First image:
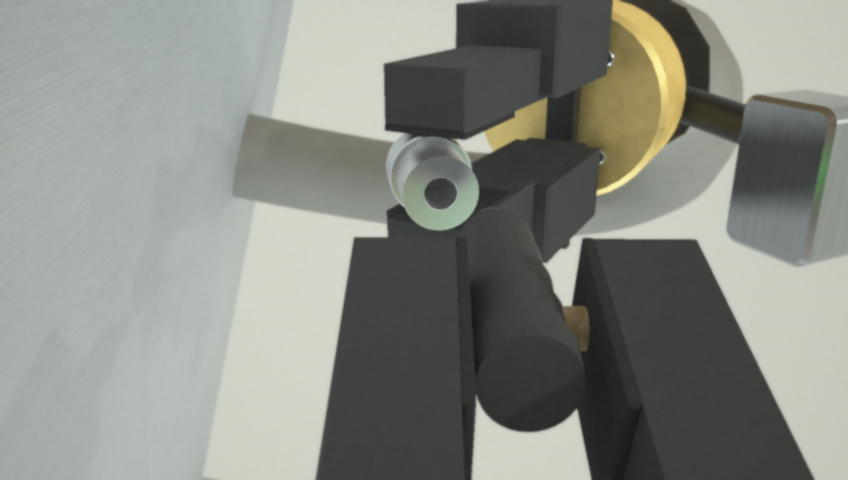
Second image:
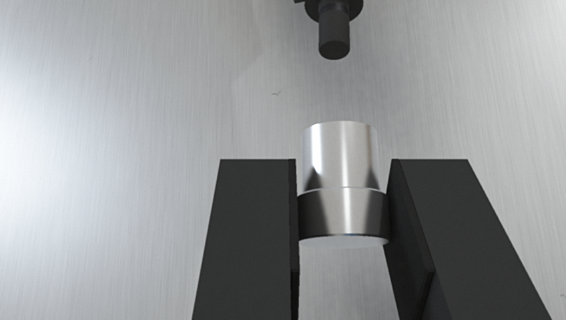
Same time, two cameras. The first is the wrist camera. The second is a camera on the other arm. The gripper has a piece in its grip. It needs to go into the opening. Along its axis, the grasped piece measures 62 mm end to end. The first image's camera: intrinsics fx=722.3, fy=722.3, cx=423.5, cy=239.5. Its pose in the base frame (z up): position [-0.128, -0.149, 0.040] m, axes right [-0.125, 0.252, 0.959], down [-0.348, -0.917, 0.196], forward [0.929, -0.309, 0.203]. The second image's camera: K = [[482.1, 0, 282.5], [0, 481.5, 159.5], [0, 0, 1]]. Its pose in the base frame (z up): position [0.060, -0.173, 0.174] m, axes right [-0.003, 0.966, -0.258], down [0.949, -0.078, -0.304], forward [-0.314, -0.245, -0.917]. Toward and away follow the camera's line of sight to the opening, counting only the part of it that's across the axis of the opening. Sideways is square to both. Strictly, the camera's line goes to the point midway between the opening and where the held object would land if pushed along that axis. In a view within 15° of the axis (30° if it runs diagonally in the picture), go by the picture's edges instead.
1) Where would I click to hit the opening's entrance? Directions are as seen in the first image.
(440, 193)
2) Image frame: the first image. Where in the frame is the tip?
(490, 223)
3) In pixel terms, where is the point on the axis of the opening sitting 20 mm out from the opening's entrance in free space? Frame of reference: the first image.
(457, 224)
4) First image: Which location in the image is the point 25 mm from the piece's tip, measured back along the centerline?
(501, 268)
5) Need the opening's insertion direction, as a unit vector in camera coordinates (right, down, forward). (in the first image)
[-0.14, -0.35, 0.93]
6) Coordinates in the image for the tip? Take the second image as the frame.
(334, 50)
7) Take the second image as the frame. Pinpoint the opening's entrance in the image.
(338, 135)
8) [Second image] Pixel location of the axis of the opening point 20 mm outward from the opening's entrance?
(335, 55)
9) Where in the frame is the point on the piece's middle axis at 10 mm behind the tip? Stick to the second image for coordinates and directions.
(333, 16)
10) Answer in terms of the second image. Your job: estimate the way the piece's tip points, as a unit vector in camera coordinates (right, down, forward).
[-0.04, 0.90, -0.44]
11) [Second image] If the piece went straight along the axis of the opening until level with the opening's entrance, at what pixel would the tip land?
(336, 123)
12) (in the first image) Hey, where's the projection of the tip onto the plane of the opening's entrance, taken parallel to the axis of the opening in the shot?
(473, 197)
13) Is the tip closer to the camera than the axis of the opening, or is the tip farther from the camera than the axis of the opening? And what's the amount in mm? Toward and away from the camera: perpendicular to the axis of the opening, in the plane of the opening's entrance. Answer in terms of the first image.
4.6 mm farther
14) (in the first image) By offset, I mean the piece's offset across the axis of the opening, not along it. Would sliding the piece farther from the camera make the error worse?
Yes
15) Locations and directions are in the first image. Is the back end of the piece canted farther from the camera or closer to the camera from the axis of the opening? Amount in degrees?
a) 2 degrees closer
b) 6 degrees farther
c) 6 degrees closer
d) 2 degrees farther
c
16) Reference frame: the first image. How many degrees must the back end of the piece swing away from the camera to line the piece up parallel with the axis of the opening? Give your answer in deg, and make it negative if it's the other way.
+6
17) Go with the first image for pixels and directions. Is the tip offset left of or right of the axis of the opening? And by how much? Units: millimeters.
5.6 mm right
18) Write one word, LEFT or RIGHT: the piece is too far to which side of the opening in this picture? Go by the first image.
RIGHT
